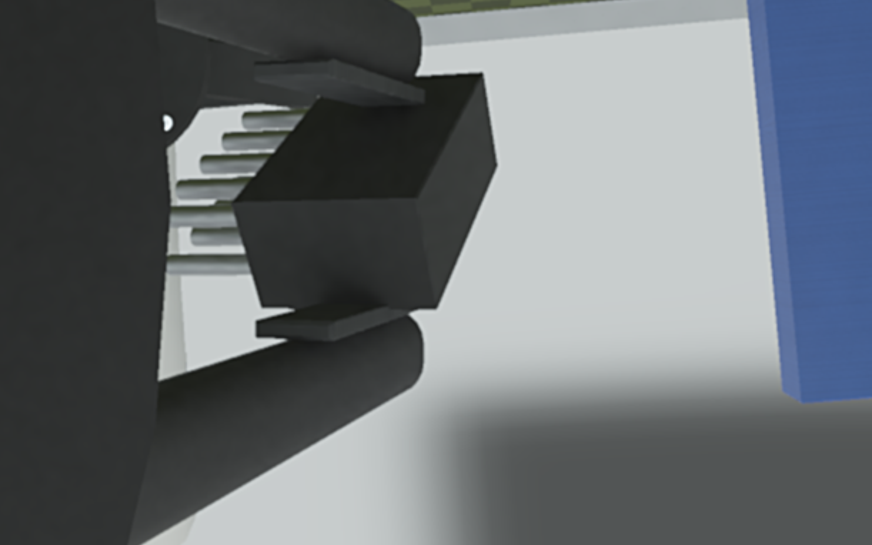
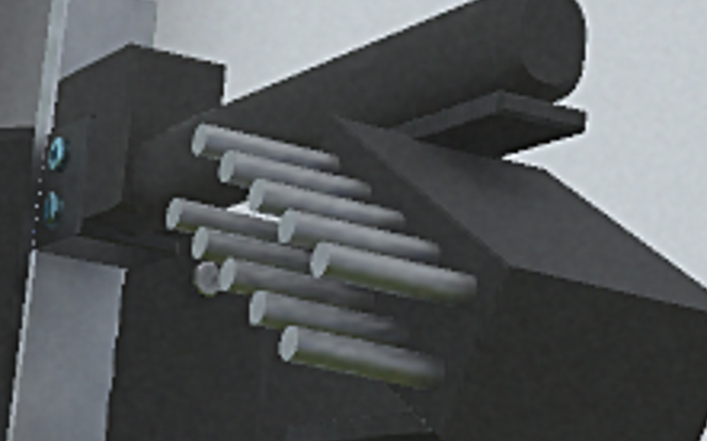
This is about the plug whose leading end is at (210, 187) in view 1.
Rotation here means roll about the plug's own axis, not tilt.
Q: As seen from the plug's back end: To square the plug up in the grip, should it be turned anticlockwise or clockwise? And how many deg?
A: 29 degrees clockwise

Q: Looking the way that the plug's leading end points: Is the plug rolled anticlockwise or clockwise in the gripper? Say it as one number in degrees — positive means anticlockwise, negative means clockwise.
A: 29

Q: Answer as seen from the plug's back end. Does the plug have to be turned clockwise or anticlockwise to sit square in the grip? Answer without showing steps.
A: Clockwise
